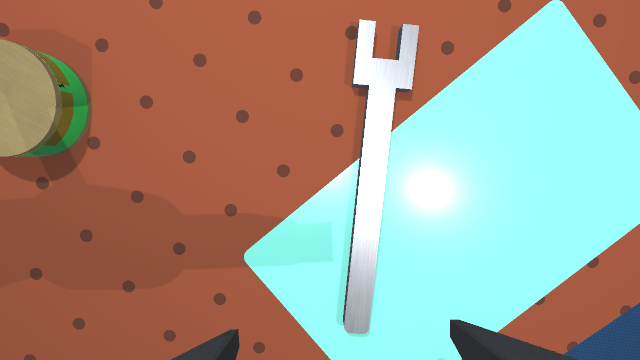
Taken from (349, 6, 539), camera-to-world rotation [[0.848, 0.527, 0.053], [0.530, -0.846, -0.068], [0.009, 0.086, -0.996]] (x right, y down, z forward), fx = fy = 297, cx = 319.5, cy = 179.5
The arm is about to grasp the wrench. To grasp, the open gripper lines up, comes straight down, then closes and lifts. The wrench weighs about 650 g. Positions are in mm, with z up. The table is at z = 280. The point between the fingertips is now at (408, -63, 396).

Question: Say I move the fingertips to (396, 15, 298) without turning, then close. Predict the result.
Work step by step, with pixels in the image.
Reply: Open fingertips: (307, 179) and (438, 173)
Their height above the table: 18 mm
Way in: clear.
Between the pads: nothing. They close 6 mm short of it.
Answer: The fingers miss it, and close on air.
